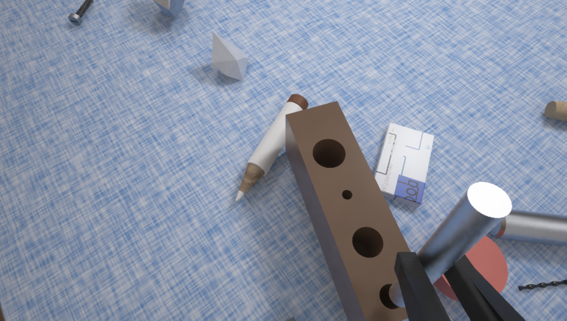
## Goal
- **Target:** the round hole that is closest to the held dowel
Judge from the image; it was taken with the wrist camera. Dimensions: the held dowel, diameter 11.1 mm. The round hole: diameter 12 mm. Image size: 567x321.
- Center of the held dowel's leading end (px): (400, 294)
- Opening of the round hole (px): (391, 296)
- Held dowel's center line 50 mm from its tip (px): (439, 252)
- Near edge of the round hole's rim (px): (380, 299)
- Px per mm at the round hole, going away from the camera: 1.9
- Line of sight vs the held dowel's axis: 24 degrees
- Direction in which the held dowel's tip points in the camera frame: [0.00, 0.61, 0.79]
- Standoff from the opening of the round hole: 12.5 mm
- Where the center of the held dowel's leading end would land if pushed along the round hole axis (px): (393, 297)
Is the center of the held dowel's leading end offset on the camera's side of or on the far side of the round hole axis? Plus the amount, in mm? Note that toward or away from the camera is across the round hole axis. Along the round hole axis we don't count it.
Far side, 0.7 mm
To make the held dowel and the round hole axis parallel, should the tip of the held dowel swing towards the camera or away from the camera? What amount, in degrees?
Away, 3 degrees
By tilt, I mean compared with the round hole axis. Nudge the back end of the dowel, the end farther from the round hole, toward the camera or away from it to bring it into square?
Toward the camera
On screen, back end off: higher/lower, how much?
Higher, 10°
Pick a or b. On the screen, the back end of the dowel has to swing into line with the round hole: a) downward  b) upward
a
